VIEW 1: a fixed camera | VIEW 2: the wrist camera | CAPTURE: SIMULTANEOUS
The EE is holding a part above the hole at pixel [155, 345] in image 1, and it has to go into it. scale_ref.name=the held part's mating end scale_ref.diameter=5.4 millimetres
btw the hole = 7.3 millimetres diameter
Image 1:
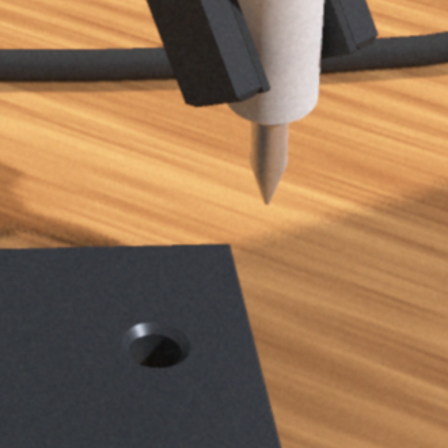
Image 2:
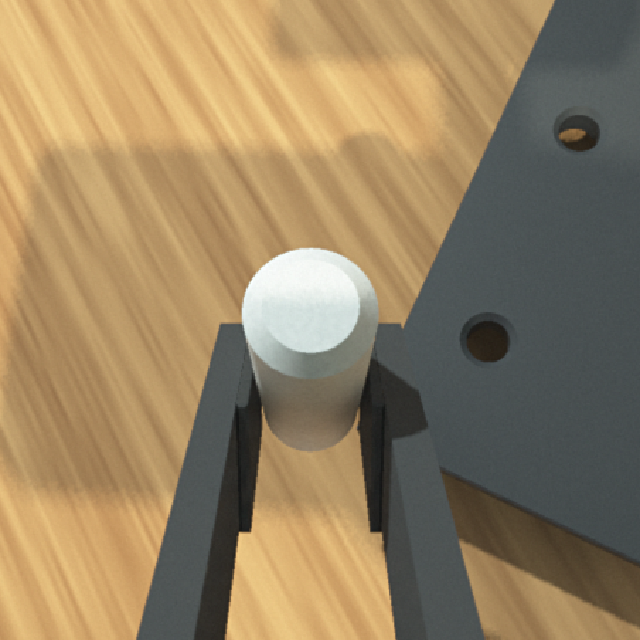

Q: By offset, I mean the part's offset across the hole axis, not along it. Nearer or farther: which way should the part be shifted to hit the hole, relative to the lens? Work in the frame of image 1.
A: Nearer
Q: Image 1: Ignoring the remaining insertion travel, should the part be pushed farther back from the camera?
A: No.
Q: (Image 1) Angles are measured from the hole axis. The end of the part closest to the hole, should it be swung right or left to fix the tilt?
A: It should be swung left.
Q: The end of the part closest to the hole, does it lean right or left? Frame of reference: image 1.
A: It leans right.
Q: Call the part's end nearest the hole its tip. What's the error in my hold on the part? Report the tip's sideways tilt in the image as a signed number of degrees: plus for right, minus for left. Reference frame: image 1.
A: 4°
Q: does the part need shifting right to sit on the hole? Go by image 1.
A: no
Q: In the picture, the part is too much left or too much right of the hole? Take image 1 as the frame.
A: Too much right
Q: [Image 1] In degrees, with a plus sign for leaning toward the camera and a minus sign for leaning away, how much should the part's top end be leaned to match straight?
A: -8°
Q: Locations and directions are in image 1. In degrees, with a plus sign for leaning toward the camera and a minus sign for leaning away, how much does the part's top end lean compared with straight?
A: +8°
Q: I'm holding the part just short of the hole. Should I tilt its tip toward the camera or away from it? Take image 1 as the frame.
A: Toward the camera.
